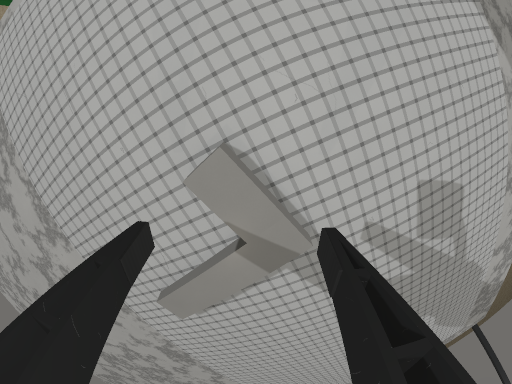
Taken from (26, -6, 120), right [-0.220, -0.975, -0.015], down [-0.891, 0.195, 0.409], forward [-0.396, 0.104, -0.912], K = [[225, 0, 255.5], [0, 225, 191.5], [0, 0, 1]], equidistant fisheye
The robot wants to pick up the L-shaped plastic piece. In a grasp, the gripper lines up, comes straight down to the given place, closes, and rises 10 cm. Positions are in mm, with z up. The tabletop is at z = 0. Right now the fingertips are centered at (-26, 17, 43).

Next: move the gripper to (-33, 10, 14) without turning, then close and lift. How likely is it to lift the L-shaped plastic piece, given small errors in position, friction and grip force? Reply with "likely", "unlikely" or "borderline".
unlikely

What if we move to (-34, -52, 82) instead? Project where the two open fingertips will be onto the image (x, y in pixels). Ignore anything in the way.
(335, 298) and (487, 266)

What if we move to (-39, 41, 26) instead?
(140, 240) and (269, 248)

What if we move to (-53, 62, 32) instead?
(121, 267) and (237, 280)

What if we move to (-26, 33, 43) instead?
(126, 238) and (282, 248)

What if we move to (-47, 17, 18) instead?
(183, 238) and (311, 242)

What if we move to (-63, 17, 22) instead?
(191, 263) and (315, 266)
